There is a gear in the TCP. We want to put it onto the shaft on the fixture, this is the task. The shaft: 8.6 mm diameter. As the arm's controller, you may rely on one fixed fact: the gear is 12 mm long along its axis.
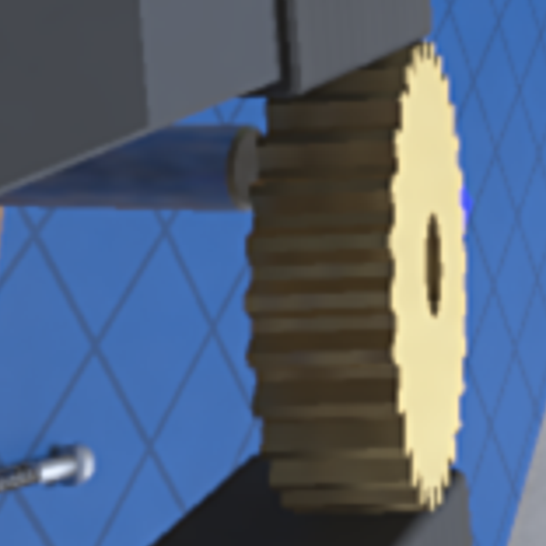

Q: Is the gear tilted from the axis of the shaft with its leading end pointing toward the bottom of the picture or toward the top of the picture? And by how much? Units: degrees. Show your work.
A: Leading end at [307, 269]
10 mm back along its center line: [411, 265]
If it were straight, that would be at [403, 272]
The difference has a component of 6.6 px toward the top of the picture
At about 11.24 px/mm, that's 6.6 / 11.24 = 0.6 mm
Its tail end leans asin(0.6 / 10) = 3° that way, so its leading end points toward the bottom of the picture
Answer: 3° down
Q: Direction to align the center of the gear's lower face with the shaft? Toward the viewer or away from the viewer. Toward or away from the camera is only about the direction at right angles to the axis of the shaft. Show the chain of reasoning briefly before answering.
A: Leading end at [307, 269], shaft at [253, 167]
Gap along the axis ≈ 8.4 mm
Pushed straight on, it lands at [229, 266]
Its miss has a component of 16.8 px toward the viewer
Scale that way ≈ 5.24 px/mm
Offset = 16.8 / 5.24 = 3.2 mm
Answer: Away
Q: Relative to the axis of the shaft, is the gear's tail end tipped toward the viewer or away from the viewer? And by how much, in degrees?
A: 14° away
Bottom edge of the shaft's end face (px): [250, 205]
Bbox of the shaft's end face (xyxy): [234, 130, 271, 205]
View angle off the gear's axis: 76°
